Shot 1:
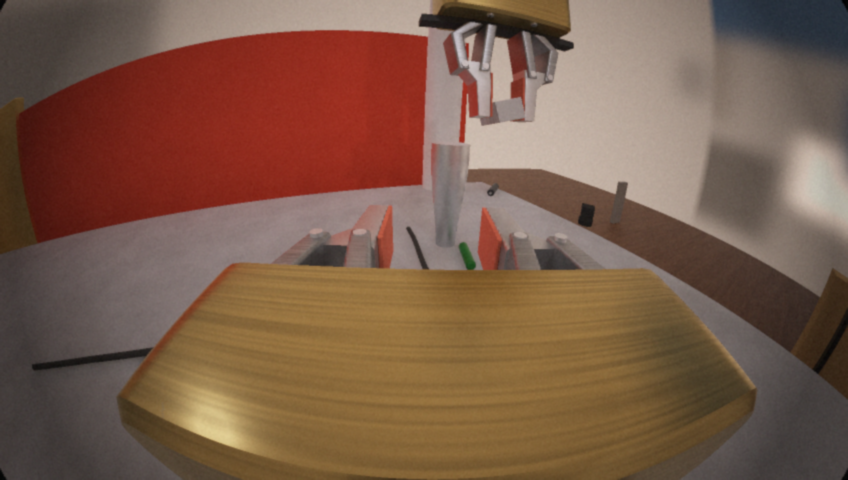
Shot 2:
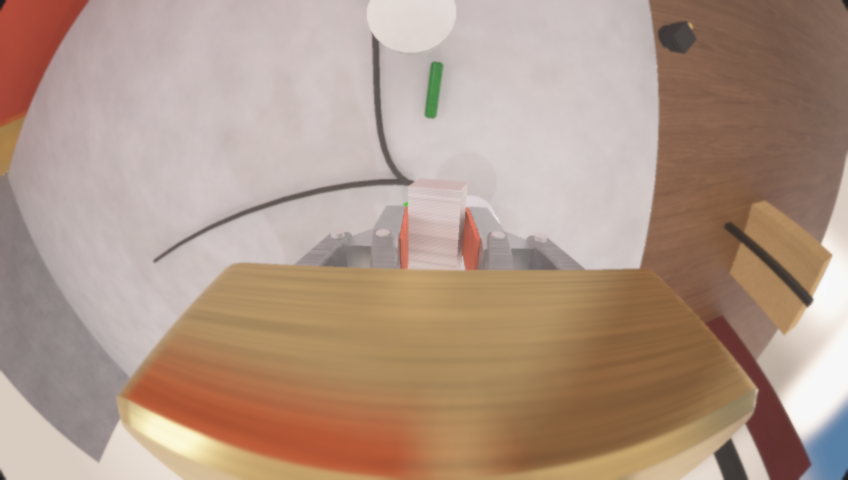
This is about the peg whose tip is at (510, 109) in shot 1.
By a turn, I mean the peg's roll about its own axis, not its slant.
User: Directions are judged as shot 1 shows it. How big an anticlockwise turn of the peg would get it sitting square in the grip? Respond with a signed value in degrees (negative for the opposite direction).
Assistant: -16.1
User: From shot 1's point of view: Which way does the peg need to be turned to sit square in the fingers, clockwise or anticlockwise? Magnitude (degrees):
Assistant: clockwise, 16.1°
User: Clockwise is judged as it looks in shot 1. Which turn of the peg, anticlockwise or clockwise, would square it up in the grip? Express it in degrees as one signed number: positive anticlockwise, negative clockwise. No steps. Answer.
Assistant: -16.1
